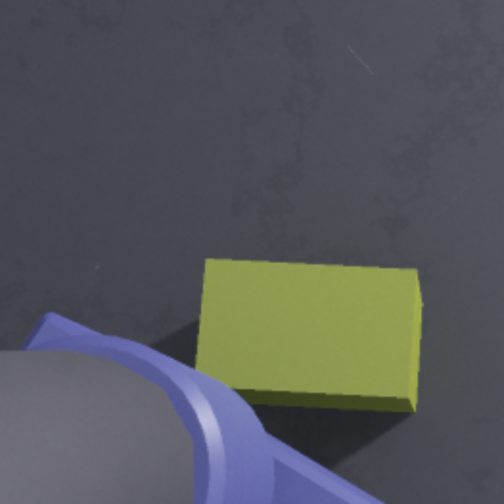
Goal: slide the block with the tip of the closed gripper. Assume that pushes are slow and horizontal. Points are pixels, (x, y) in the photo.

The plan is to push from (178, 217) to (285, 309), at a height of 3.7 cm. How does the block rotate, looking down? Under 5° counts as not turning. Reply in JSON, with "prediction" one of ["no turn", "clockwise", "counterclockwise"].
{"prediction": "counterclockwise"}
